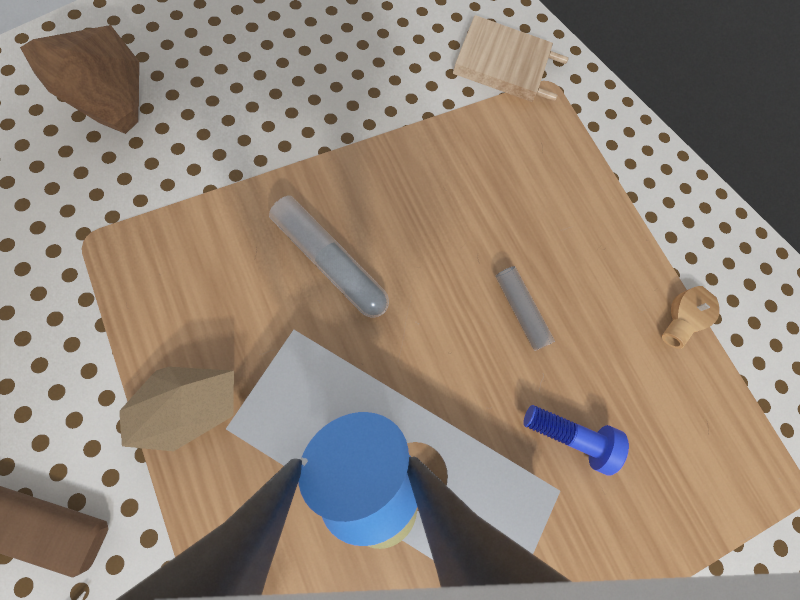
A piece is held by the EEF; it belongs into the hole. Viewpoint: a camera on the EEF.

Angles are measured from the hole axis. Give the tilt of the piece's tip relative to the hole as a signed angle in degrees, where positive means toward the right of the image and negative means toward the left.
+17.2°

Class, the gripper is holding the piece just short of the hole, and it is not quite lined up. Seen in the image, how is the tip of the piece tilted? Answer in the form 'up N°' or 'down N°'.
down 28.5°

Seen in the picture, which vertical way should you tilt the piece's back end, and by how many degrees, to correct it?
Down, 28.5°

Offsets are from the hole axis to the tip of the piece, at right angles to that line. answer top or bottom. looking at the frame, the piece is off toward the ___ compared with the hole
bottom

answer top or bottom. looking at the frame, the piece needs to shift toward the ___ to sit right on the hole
top

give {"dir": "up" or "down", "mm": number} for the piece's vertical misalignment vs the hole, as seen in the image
{"dir": "down", "mm": 12.5}

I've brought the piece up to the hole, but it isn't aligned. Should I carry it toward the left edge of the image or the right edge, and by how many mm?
The right edge, 15.2 mm
